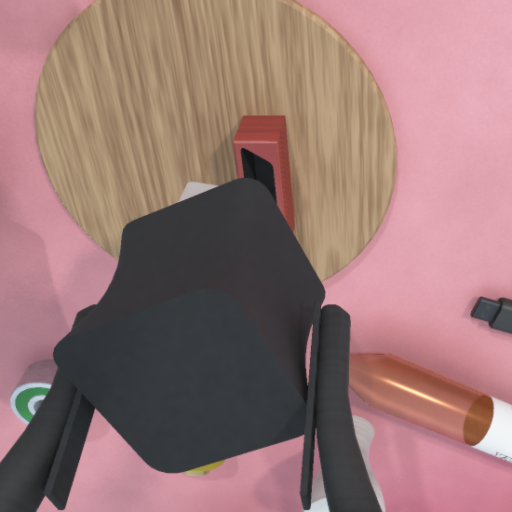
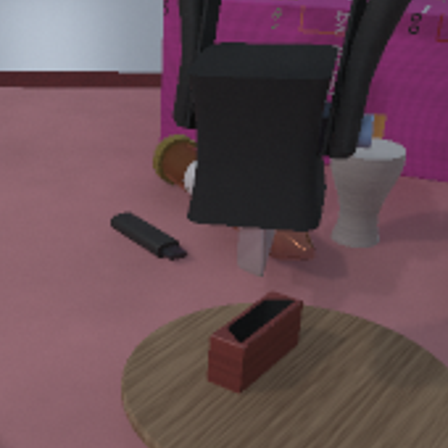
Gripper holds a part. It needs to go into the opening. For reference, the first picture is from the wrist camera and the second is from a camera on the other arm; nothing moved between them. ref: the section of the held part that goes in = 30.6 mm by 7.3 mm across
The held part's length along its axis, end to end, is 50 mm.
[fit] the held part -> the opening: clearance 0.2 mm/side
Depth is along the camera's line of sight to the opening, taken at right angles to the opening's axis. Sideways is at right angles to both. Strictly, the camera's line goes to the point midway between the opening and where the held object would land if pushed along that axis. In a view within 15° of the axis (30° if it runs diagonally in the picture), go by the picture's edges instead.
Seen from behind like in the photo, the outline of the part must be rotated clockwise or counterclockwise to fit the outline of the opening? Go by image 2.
clockwise

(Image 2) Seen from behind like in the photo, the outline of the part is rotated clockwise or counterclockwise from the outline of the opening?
counterclockwise

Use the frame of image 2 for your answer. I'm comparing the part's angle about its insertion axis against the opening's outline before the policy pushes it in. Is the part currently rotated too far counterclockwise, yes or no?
Yes.

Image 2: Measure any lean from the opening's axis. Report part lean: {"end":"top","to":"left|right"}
{"end":"top","to":"left"}

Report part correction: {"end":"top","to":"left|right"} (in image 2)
{"end":"top","to":"right"}

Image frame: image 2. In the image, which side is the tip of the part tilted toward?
Right

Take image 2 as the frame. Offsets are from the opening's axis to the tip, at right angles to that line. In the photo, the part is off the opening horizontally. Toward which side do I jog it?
The right side

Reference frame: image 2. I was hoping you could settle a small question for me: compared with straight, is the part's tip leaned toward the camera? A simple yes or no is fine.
No

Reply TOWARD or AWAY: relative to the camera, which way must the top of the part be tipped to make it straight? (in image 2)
AWAY

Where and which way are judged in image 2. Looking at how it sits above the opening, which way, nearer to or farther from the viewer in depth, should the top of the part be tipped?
Away from the viewer

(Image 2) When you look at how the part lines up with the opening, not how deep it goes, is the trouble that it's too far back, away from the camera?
No
